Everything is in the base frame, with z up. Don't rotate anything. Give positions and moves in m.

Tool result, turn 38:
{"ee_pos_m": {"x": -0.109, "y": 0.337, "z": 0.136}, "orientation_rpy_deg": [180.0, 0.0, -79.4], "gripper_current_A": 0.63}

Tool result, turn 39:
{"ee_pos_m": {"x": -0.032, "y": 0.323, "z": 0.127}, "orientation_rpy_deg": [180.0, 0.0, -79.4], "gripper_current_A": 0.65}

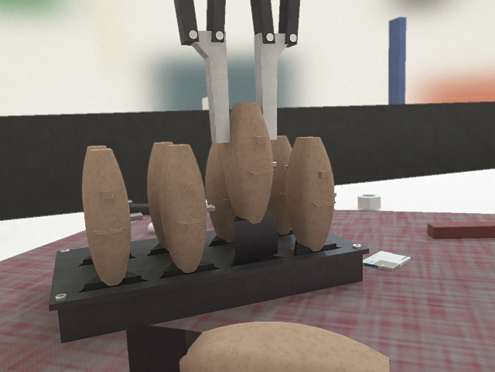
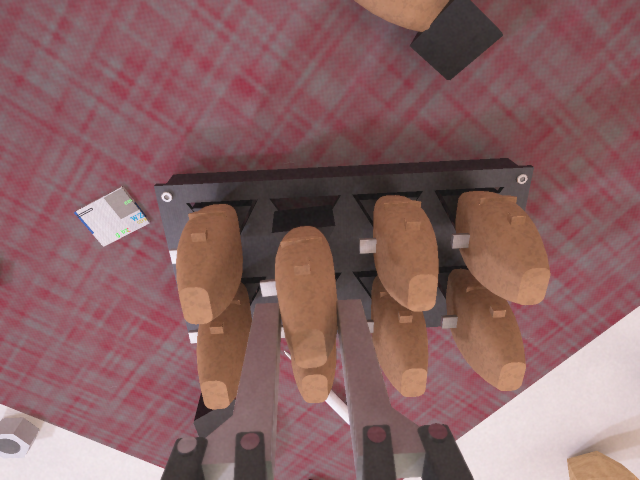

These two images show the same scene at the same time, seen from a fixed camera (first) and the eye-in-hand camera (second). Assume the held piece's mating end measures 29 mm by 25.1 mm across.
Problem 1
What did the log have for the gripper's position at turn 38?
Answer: {"x": -0.109, "y": 0.337, "z": 0.136}
